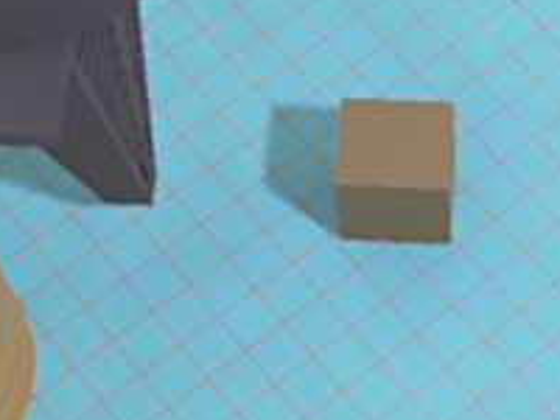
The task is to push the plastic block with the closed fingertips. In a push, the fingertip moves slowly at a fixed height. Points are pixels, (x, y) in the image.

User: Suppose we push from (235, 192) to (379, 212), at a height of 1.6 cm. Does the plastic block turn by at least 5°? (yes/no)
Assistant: yes
